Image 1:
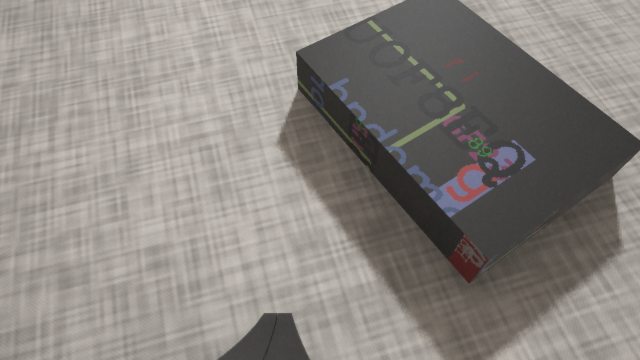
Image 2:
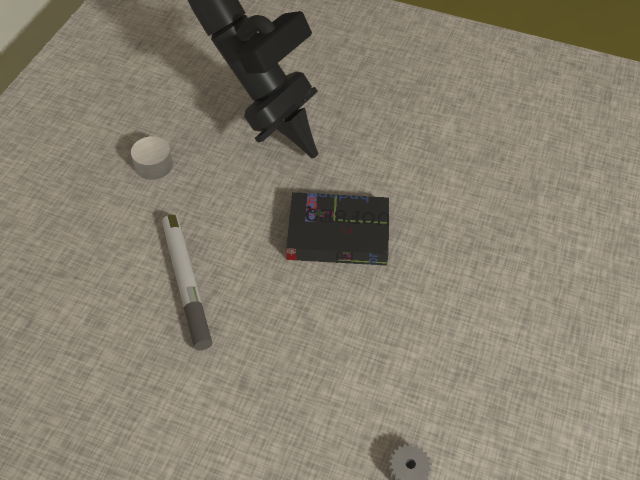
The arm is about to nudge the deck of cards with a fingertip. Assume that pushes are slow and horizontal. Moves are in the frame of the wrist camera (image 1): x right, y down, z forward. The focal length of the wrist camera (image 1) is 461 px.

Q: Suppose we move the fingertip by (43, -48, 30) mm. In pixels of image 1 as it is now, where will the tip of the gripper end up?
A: (422, 143)

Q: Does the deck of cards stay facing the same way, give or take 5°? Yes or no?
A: Yes

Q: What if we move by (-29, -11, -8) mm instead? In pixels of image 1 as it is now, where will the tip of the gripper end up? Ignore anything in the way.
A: (154, 285)

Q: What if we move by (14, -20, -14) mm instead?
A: (332, 252)
